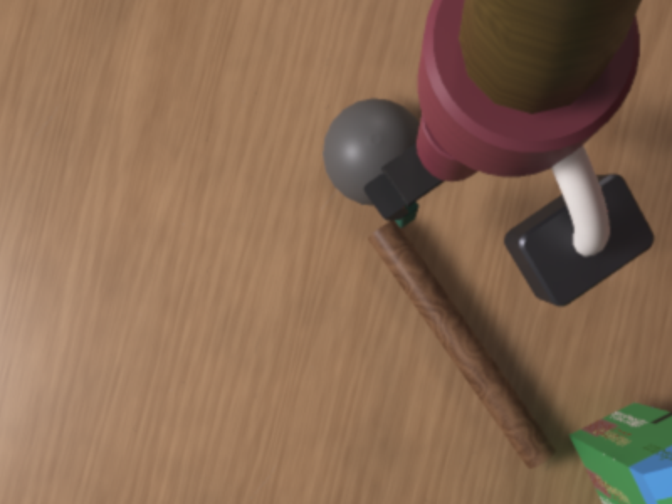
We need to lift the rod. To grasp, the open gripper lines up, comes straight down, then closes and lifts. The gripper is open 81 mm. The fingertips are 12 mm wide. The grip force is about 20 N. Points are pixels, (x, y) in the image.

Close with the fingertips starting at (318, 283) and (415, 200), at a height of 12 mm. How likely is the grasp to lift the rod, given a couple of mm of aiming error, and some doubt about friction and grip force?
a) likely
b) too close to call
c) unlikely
b
